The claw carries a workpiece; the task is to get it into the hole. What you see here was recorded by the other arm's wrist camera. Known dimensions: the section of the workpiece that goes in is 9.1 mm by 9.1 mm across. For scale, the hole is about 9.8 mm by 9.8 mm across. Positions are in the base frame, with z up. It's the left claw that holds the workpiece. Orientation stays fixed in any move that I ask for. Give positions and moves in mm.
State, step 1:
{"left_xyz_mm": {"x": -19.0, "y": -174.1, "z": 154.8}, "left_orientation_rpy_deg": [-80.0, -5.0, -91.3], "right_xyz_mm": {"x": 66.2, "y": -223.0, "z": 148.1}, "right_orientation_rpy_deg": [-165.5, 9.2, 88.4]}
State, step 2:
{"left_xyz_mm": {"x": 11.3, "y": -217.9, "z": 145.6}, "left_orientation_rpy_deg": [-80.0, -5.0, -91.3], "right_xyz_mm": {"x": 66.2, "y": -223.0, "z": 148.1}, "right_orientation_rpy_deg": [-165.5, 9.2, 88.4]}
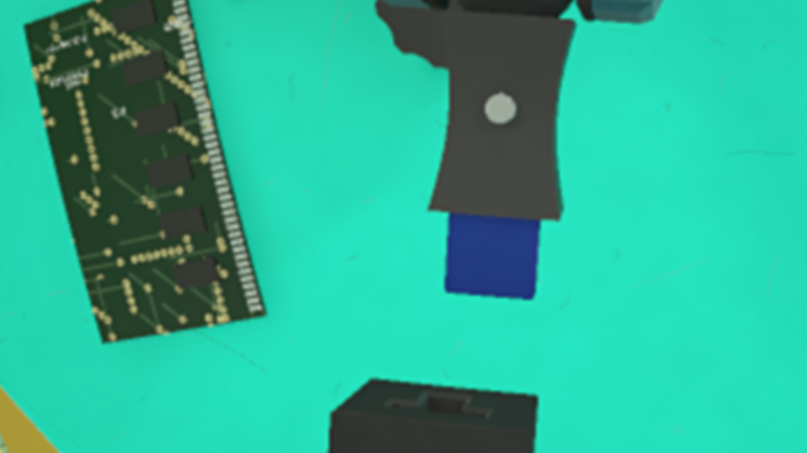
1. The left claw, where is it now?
{"x": 11.3, "y": -217.9, "z": 145.6}
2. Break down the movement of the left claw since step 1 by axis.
{"x": 30.3, "y": -43.8, "z": -9.2}
